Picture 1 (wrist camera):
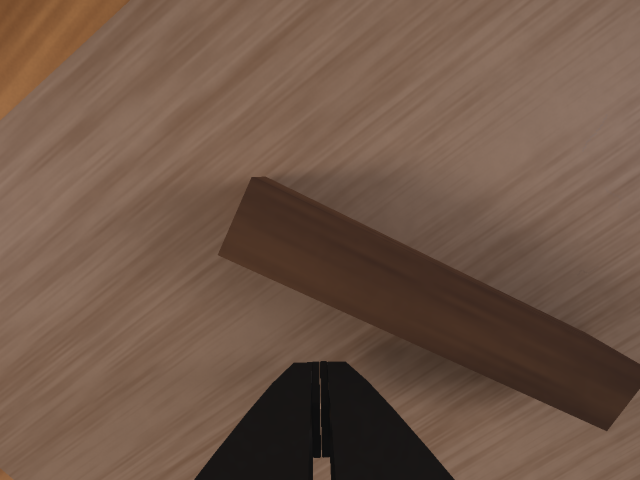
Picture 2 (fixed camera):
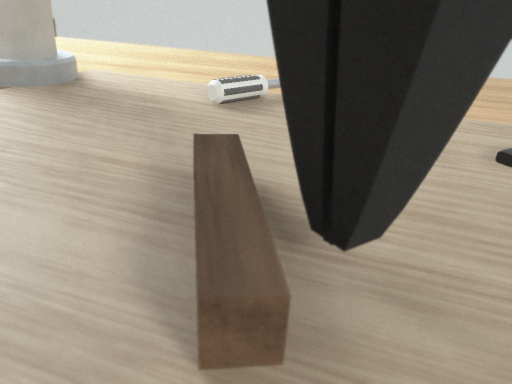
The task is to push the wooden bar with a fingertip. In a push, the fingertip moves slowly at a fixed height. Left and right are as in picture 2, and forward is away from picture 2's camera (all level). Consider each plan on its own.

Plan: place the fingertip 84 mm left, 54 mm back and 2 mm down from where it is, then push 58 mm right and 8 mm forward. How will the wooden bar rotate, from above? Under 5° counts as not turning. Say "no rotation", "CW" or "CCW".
CCW

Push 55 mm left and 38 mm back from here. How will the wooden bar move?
It slides, and turns clockwise by about 30° (seen from above).

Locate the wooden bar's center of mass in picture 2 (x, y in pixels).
(224, 214)

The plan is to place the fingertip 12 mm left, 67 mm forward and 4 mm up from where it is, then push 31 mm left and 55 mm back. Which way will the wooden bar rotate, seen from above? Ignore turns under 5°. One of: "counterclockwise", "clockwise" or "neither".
counterclockwise

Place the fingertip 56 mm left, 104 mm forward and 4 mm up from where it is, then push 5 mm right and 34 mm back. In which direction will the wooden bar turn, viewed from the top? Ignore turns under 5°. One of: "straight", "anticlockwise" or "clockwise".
straight

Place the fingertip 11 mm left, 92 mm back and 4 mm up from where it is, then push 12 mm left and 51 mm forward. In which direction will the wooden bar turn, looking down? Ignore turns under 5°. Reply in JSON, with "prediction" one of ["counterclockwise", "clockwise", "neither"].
{"prediction": "neither"}

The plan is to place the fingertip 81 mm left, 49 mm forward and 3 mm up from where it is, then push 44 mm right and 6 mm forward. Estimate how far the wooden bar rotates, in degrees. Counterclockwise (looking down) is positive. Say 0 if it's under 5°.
-27

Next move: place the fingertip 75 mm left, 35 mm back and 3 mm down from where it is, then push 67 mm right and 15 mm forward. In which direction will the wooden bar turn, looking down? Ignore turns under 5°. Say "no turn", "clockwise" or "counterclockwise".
counterclockwise

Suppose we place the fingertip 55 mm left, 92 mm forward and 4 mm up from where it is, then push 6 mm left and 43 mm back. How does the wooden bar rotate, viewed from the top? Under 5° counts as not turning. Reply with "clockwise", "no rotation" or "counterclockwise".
counterclockwise
